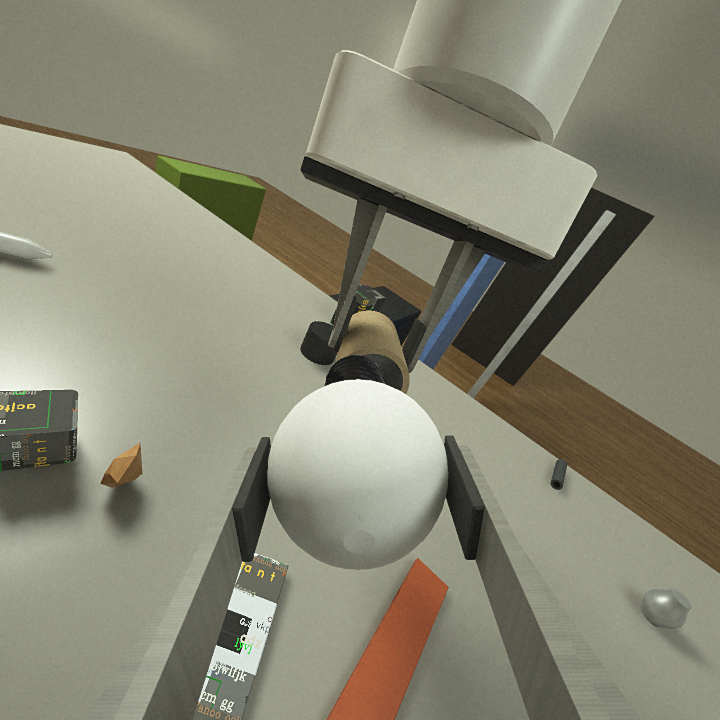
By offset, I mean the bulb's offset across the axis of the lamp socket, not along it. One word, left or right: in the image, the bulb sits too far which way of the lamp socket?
left
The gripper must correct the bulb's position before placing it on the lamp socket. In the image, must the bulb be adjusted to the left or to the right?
To the right
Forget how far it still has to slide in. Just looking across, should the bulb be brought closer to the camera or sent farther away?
farther away
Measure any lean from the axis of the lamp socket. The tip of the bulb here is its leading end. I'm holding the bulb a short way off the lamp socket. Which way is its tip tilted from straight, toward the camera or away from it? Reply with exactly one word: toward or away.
away
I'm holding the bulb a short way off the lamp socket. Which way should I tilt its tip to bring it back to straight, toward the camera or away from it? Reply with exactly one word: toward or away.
toward
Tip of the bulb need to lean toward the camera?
Yes
